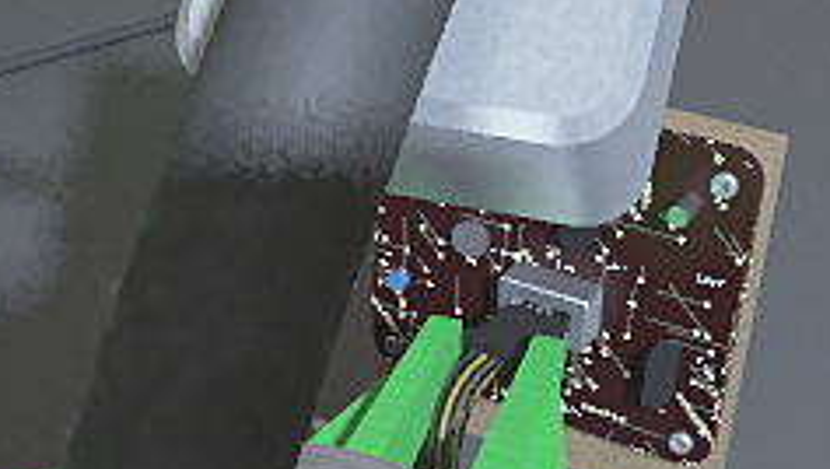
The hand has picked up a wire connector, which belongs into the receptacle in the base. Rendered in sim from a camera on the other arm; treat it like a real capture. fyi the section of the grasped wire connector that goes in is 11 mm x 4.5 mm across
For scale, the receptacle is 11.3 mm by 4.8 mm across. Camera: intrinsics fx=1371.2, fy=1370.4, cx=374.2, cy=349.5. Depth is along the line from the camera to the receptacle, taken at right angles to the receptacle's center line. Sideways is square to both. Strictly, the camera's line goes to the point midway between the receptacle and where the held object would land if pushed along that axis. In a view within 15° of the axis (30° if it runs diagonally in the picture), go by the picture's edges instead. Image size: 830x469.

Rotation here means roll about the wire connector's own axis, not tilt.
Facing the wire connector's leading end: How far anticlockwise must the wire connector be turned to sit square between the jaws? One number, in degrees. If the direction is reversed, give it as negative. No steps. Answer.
0
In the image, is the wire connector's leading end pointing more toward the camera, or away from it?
Away
